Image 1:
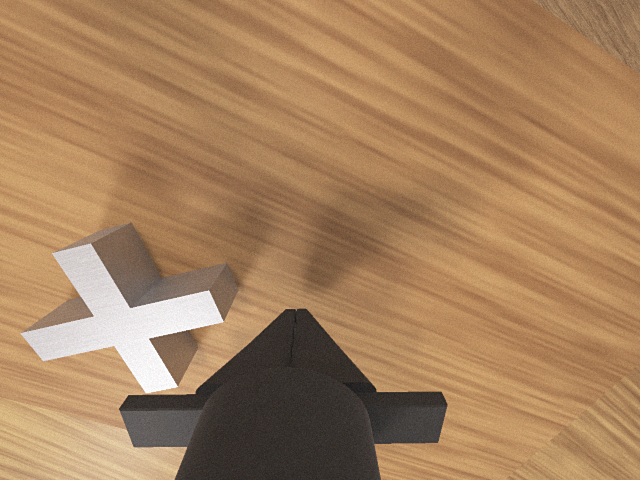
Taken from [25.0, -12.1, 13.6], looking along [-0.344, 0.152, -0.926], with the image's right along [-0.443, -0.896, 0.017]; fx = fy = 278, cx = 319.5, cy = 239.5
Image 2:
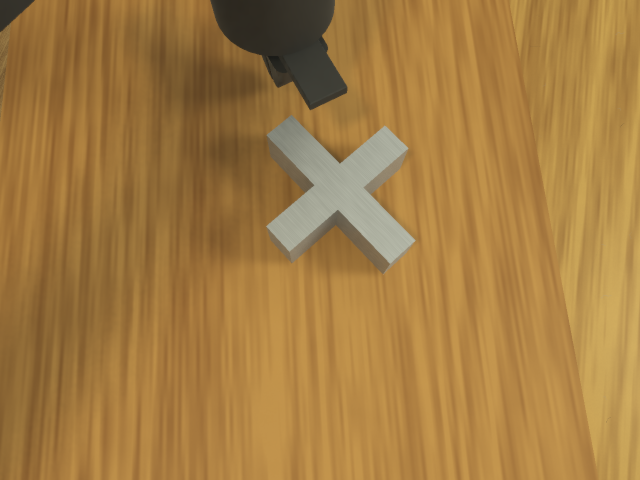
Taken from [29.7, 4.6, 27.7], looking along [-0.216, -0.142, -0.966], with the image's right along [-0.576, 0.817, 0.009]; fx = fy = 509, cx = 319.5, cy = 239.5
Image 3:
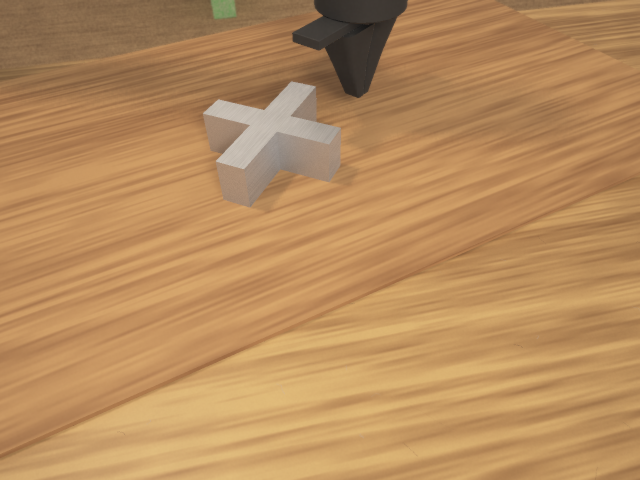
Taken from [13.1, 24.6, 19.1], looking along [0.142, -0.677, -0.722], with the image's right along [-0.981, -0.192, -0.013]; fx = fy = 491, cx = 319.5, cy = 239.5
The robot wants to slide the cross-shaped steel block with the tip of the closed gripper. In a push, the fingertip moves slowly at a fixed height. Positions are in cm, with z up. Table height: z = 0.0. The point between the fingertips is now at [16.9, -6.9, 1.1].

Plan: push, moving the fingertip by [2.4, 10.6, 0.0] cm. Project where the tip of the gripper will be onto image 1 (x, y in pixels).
[113, 356]

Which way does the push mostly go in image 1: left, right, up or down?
left

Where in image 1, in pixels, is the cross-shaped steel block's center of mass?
[139, 309]

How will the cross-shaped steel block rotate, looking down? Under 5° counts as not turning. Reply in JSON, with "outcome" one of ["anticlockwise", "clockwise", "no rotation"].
{"outcome": "clockwise"}

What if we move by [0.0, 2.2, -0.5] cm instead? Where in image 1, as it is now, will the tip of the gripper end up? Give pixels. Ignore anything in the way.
[263, 326]
